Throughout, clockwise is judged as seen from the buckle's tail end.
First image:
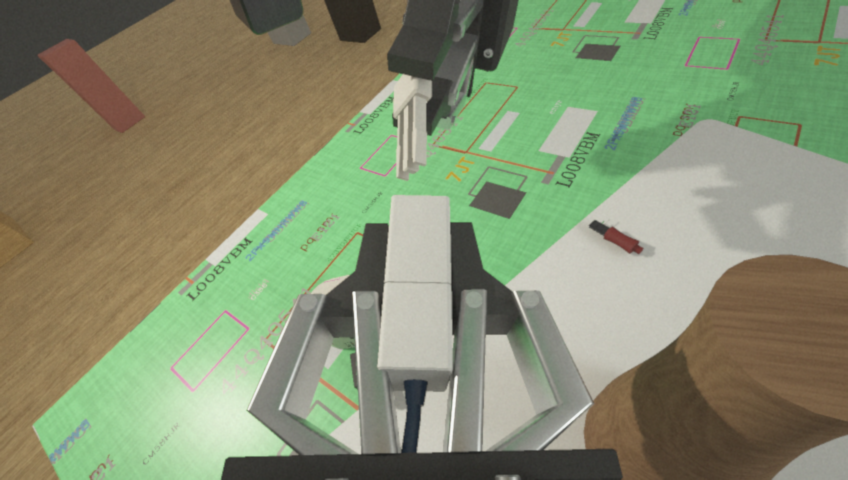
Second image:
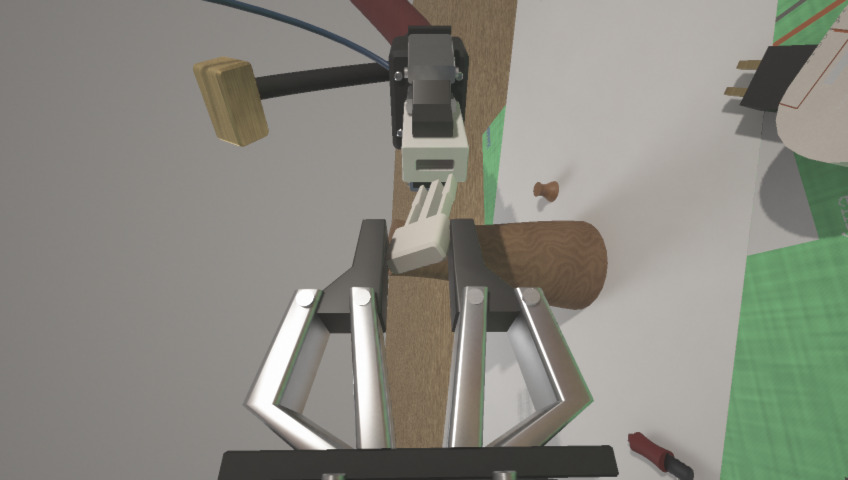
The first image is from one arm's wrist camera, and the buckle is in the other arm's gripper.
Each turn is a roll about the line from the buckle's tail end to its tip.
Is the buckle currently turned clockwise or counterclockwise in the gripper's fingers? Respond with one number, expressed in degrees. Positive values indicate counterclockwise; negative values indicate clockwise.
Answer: 30.5
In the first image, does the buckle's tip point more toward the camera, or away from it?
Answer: toward
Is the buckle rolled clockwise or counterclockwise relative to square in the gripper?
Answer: counterclockwise
